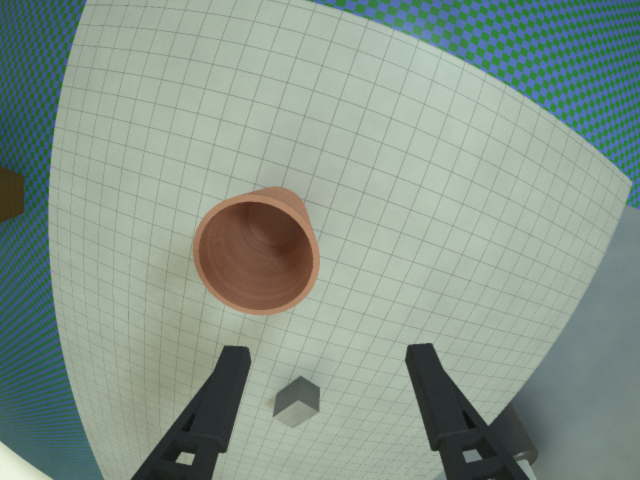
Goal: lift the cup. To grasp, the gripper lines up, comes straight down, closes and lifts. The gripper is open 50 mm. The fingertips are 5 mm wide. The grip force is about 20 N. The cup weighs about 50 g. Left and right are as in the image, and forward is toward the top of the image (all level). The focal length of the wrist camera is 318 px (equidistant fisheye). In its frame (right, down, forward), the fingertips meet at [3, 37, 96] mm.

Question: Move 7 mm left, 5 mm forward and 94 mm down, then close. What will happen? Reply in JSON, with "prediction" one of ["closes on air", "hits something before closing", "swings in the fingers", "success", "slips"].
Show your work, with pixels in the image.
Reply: Open fingertips: [271, 241] and [357, 240]
Their height above the table: 56 mm
Way in: clear.
The fingers overlap it by 23 mm from their tips.
Width at the pads: 5 mm
Once gripped, the pads press on it head-on.
Weight: about 50 g
Center of mass: [267, 234], 31 mm horizontally from the middle of where it's gripped
The pads can hold that.
Answer: {"prediction": "success"}

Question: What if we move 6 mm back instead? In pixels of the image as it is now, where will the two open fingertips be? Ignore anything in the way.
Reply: [252, 367] and [403, 365]

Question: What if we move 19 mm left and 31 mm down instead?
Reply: [221, 303] and [343, 304]

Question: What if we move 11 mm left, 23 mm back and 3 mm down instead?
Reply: [231, 393] and [365, 395]

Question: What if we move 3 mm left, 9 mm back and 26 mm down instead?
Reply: [259, 331] and [383, 330]

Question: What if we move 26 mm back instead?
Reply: [259, 406] and [394, 405]

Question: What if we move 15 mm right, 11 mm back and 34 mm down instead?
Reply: [303, 324] and [418, 320]

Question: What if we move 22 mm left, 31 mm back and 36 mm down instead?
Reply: [227, 352] and [332, 354]
